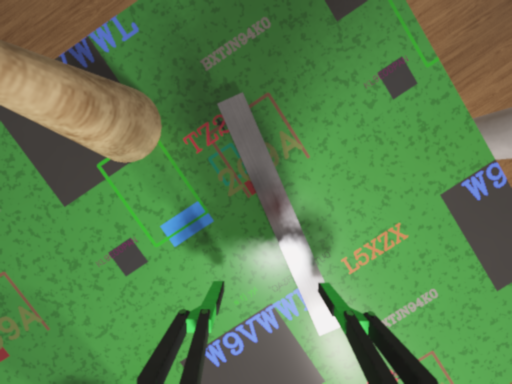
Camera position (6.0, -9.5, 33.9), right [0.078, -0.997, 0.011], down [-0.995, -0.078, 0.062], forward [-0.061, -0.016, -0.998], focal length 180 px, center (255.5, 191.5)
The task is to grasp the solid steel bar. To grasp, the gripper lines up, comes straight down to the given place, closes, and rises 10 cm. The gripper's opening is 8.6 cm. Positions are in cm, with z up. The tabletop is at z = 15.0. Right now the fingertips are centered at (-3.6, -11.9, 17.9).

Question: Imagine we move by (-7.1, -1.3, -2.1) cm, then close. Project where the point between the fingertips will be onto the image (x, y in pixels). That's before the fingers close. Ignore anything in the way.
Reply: (275, 340)

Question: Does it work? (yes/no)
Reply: no

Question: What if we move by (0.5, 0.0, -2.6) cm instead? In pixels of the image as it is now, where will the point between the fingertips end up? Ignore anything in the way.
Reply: (269, 267)

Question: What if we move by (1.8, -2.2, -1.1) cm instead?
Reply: (293, 263)

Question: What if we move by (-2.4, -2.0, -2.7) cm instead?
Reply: (285, 294)

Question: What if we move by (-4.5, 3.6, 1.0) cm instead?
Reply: (227, 340)

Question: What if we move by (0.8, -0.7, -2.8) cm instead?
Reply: (275, 263)

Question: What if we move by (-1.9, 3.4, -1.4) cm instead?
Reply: (234, 294)

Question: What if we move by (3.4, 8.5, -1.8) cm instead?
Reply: (188, 236)
